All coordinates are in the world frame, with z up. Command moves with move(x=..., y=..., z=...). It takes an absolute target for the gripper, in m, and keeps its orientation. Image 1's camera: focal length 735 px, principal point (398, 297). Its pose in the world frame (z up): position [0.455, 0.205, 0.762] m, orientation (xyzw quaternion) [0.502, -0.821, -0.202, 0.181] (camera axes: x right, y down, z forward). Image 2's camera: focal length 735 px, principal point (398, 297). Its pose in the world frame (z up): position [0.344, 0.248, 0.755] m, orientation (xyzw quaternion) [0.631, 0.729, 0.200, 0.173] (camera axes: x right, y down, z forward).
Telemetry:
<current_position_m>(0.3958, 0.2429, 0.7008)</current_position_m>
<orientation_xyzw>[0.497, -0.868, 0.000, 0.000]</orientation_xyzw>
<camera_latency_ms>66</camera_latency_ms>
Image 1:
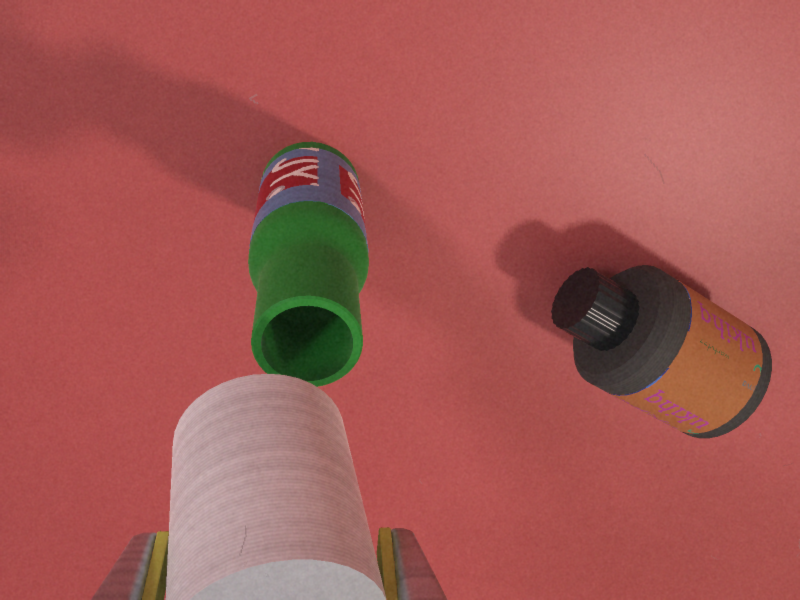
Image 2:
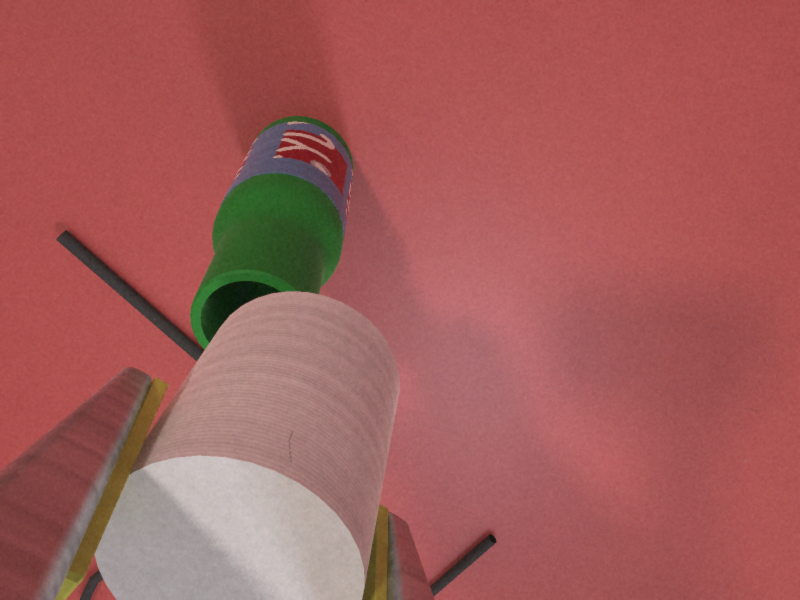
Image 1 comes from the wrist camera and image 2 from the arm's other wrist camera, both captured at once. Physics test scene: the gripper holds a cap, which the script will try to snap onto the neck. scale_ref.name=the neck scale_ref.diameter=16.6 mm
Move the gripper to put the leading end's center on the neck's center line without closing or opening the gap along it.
move(x=0.3983, y=0.2344, z=0.7008)
